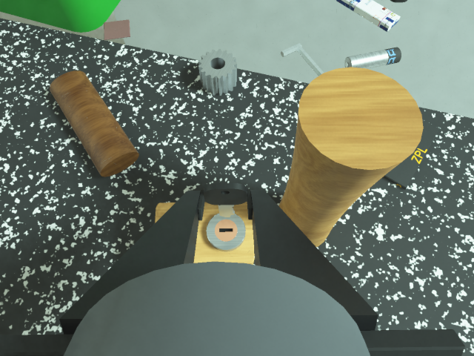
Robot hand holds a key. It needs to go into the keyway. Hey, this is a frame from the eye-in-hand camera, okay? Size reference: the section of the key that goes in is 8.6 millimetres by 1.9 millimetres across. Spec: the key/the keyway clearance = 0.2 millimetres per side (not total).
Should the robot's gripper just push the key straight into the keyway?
Not yet. Move the key 0.2 cm to the left and 0.1 cm away from the viewer. Then slide it straight in.
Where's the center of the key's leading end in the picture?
[227, 215]
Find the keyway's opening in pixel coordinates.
[226, 230]
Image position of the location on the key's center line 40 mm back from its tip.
[224, 186]
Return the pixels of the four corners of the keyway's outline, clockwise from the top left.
[219, 228], [232, 228], [233, 231], [219, 232]
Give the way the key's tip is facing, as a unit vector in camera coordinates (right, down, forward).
[0.01, 0.43, 0.90]
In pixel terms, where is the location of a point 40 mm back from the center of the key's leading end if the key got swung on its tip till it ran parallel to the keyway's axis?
[225, 186]
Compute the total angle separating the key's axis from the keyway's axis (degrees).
0.6 deg
